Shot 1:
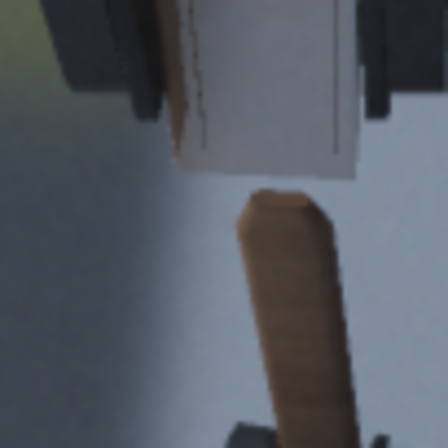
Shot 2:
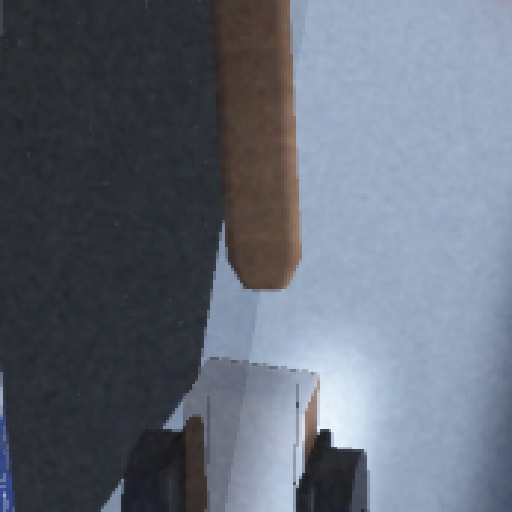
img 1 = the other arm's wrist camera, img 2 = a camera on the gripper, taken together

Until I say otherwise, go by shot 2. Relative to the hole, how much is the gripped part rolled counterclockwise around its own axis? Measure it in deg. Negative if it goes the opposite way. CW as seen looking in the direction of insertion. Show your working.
Across its leading end, its midline runs from (243, 285) to (287, 285)
Matched to the hole, that would run from (244, 284) to (287, 287)
So it's rolled about 6° counterclockwise
Final answer: 6
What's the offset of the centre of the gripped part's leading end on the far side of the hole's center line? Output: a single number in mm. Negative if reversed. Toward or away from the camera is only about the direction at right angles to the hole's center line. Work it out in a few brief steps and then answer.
Shot 2: leading end at (265, 285), hole at (254, 382)
Shot 1: leading end at (280, 198), hole at (270, 143)
Let g be the gap along the axis, d the offset away from shot 2's camera, and s the offset to the right in shot 2
s ≈ 1.2 mm
In shot 2 it looks 12.2 mm out along the axis: 0.85 g + 0.53 d = 12.2
In shot 1 it looks 5.5 mm out along the axis: 0.74 g - 0.62 d - 0.27 s = 5.5
Solving: g = 11.6 mm, d = 4.4 mm
Final answer: 4.4
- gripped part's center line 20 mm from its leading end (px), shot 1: (301, 325)
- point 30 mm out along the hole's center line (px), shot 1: (282, 347)
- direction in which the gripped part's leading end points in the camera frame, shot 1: [-0.02, -0.68, -0.73]
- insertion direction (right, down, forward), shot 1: [0.06, -0.68, -0.73]
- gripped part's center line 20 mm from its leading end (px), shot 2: (257, 143)
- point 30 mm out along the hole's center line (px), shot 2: (259, 166)
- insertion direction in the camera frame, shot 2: [-0.04, 0.98, 0.20]
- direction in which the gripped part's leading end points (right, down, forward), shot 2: [0.03, 0.98, 0.19]
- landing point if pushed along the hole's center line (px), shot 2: (263, 364)
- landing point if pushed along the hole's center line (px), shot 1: (275, 110)
